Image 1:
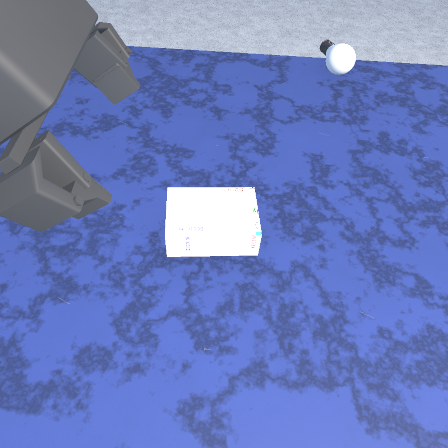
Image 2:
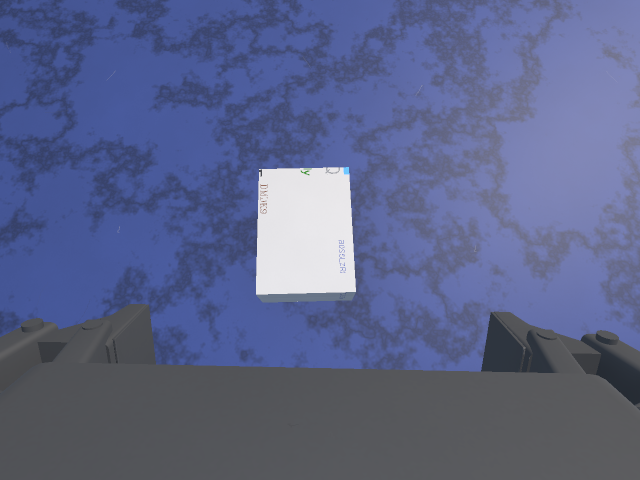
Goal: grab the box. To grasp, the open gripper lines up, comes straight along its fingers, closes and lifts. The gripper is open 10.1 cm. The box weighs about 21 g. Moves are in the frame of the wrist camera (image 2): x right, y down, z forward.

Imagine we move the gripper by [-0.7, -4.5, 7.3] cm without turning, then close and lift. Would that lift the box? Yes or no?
No
